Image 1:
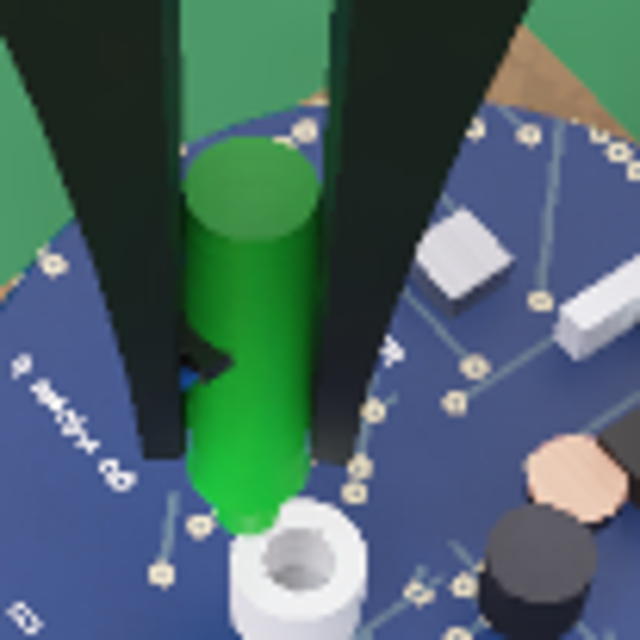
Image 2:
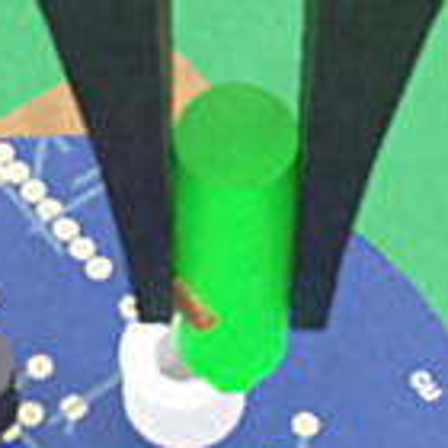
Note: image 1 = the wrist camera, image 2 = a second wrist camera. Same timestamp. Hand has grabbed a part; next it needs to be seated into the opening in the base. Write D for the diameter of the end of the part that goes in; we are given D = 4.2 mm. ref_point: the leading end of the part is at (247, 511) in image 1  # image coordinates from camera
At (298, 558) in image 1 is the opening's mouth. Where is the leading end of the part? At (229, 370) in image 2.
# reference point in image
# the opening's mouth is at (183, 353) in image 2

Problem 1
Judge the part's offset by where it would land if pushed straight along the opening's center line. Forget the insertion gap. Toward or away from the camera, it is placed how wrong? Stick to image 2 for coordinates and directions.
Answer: Too much toward the camera
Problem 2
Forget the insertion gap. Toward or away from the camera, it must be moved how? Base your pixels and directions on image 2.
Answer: Away from the camera
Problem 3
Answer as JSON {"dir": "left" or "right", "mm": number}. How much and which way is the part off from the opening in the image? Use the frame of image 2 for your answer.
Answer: {"dir": "right", "mm": 3.3}
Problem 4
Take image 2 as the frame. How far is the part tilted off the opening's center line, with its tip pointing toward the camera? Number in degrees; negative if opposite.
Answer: -4
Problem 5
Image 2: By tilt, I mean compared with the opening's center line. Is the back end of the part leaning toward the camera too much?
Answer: Yes
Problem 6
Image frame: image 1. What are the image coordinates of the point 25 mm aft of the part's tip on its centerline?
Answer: (251, 239)
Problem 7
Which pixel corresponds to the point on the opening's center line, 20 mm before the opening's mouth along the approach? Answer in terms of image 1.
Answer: (310, 379)
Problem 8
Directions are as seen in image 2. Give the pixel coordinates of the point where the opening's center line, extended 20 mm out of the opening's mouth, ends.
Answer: (179, 183)
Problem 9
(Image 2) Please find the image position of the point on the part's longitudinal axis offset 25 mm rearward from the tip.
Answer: (235, 173)
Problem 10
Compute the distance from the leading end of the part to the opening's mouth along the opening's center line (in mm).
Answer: 1.8 mm
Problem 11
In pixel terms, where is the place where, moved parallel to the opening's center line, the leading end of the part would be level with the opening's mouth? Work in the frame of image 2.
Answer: (229, 383)
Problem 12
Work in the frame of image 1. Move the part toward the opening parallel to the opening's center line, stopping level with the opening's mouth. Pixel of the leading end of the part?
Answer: (247, 525)
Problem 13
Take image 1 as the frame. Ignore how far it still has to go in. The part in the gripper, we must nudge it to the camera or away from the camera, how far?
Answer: To the camera, 2.2 mm.
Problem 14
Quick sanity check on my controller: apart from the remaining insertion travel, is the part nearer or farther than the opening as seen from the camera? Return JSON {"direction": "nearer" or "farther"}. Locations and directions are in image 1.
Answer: {"direction": "farther"}
